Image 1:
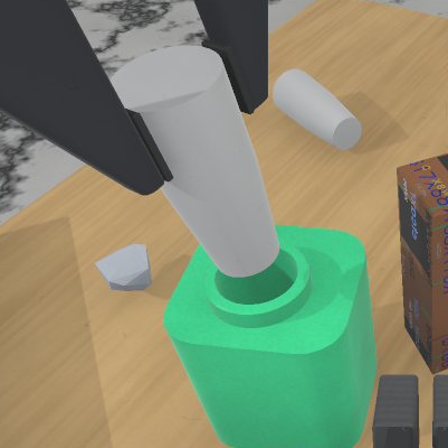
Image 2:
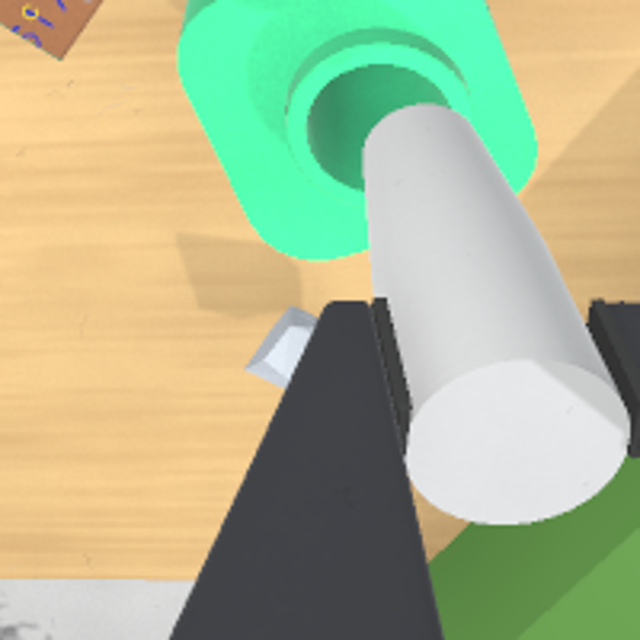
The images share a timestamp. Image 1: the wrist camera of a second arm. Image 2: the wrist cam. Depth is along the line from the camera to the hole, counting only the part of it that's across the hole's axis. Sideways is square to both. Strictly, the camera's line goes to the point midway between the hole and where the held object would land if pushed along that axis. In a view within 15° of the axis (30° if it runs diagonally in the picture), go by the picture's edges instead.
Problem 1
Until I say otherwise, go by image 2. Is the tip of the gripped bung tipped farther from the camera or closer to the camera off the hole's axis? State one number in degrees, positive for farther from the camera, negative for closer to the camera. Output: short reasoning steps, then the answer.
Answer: If it were straight, the gripped bung would be seen about 32° from end-on
It's seen about 37° from end-on
Its back end leans 37 - 32 = 5° farther from the camera, so its tip points closer to the camera
=> -5
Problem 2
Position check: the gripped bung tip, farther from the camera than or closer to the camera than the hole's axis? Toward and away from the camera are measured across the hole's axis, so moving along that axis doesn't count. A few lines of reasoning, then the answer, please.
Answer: Image 2: tip at (420, 153), hole at (380, 129)
Image 1: tip at (247, 253), hole at (256, 274)
Let g be the gap along the axis, d the offset away from image 2's camera, and s the offset to the right in image 2
s ≈ 4.9 mm
In image 2 it looks 3.5 mm out along the axis: 0.51 g + 0.86 d - 0.02 s = 3.5
In image 1 it looks 5.2 mm out along the axis: 0.73 g + 0.45 d - 0.52 s = 5.2
Solving: g = 12.7 mm, d = -3.3 mm
=> Closer
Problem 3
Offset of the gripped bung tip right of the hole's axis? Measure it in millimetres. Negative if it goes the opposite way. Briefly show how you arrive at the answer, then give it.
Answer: Tip at (420, 153), hole at (380, 129)
Gap along the axis ≈ 12.8 mm
Pushed straight in, it lands at (411, 104)
Its miss has a component of 35.2 px right
Scale that way ≈ 7.19 px/mm
Offset = 35.2 / 7.19 = 4.9 mm
=> 4.9
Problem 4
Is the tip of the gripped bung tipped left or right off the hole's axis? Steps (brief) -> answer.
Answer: Tip at (420, 153)
30 mm back along its center line: (476, 321)
If it were straight, that would be at (450, 306)
The difference has a component of 23.9 px right
At about 9.63 px/mm, that's 23.9 / 9.63 = 2.5 mm
Its back end leans asin(2.5 / 30) = 5° that way, so its tip points left
=> Left
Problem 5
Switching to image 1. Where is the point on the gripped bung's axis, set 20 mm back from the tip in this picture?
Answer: (216, 187)
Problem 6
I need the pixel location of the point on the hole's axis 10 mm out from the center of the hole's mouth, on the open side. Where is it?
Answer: (248, 245)
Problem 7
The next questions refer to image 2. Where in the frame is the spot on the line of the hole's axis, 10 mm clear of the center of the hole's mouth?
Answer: (385, 168)
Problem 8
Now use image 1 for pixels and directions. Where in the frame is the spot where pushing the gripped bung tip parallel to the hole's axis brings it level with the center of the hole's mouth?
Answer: (258, 290)
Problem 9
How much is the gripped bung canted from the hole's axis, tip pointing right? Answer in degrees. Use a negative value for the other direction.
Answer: 7
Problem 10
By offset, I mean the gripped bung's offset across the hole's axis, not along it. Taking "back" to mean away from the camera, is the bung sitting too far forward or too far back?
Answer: too far forward
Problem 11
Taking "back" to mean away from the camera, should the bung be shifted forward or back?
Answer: back
